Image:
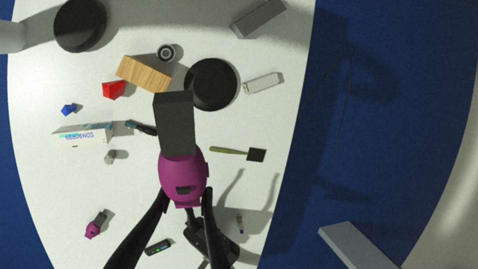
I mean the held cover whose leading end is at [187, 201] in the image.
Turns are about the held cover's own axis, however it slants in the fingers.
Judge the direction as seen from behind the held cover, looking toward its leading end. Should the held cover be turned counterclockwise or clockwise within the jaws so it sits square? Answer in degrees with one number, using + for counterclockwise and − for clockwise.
-10
